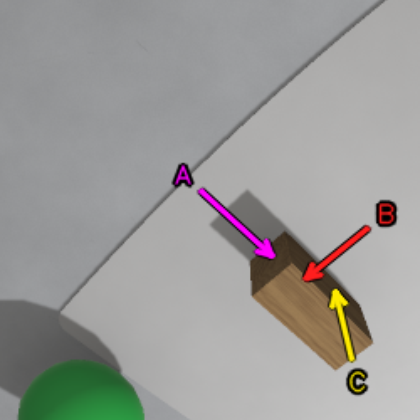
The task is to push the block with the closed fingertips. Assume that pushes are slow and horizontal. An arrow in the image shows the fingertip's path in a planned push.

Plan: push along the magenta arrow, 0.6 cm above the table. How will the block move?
It slides along with almost no turn.
